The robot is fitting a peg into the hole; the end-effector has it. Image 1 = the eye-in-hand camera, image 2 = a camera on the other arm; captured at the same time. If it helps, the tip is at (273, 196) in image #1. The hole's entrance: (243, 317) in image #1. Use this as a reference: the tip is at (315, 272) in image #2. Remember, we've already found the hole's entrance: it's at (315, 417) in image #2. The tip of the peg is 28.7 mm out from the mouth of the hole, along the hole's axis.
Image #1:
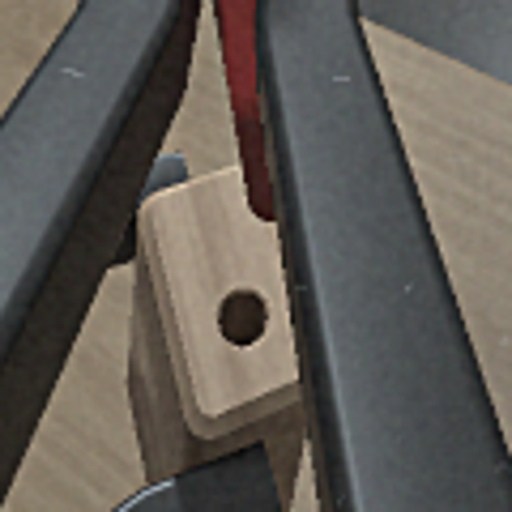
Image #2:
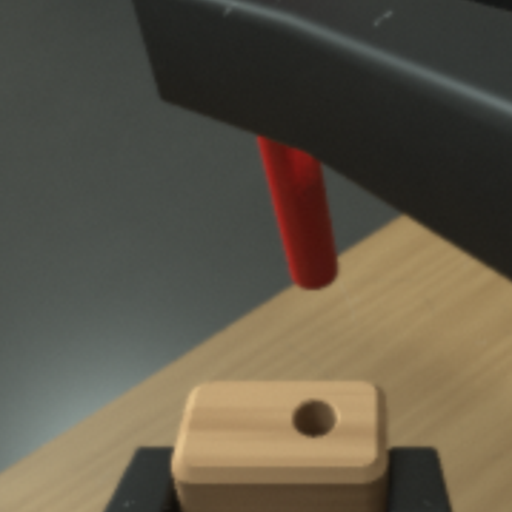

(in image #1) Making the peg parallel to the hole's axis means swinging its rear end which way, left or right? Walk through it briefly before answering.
Tip at (273, 196)
30 mm back along its center line: (247, 34)
If it were straight, that would be at (299, 34)
The difference has a component of 50.8 px left
At about 9.09 px/mm, that's 50.8 / 9.09 = 5.6 mm
Its rear end leans asin(5.6 / 30) = 11° that way, so its tip points right
So: Right
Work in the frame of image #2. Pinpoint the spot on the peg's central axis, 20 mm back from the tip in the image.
(293, 164)
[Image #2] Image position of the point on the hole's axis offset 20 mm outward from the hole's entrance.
(308, 324)
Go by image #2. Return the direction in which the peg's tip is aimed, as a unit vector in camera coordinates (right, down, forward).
[0.07, 0.72, 0.69]
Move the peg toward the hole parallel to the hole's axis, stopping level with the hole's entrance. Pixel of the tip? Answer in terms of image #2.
(324, 411)
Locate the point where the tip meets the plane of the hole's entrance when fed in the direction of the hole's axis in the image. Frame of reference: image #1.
(253, 324)
